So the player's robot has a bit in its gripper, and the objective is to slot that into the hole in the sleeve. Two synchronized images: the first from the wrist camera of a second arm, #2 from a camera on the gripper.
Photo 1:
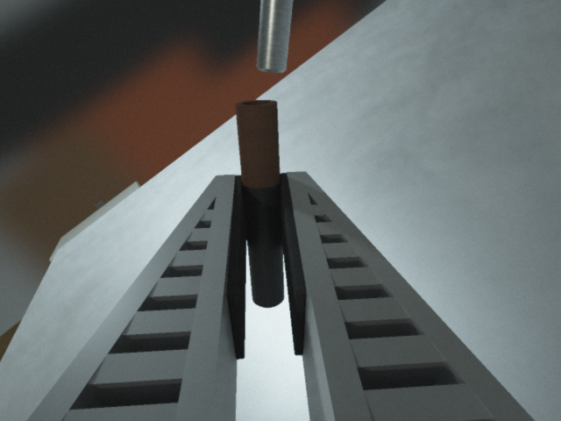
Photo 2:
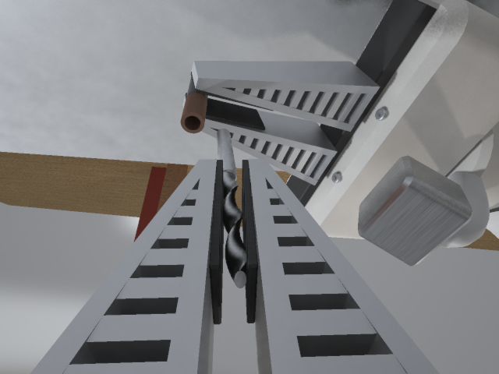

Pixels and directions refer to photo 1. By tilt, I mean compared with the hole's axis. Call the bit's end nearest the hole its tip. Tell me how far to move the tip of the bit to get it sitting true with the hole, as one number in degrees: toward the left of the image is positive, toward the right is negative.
-8°

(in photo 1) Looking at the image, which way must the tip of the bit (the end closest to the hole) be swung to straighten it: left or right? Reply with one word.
right

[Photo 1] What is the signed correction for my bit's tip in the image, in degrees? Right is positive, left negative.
8°

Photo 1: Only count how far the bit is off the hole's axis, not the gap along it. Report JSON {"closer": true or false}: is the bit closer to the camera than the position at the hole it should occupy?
{"closer": true}

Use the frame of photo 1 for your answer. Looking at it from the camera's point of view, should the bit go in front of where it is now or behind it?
behind

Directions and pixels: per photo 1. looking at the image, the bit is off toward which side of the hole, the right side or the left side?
the right side
